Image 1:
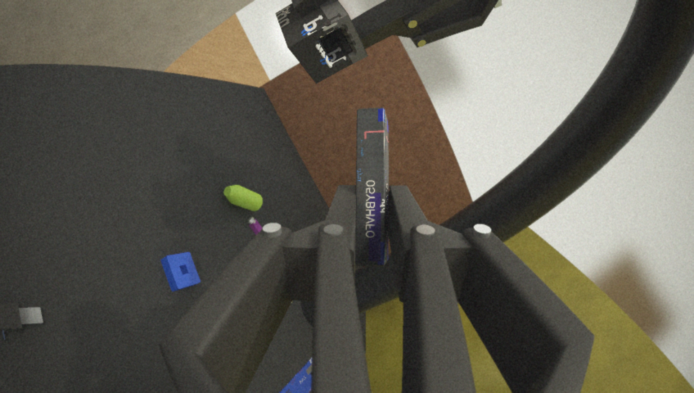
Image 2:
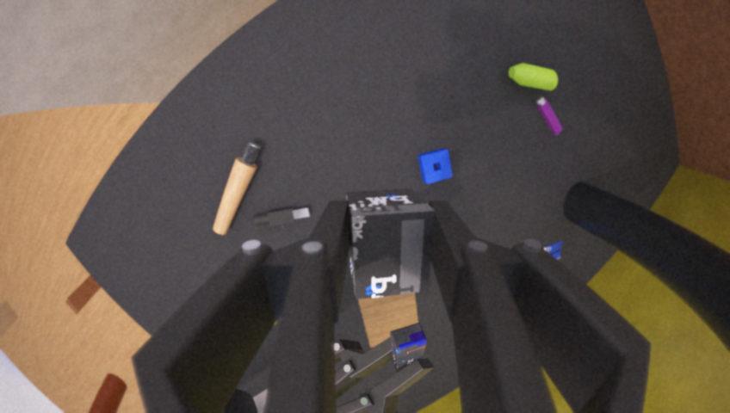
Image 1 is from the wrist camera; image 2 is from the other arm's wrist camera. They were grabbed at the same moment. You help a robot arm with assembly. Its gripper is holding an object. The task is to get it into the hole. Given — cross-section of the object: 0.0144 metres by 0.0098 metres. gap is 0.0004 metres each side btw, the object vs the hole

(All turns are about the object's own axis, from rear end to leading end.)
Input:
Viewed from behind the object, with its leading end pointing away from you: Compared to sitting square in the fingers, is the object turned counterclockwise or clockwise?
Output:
Counterclockwise
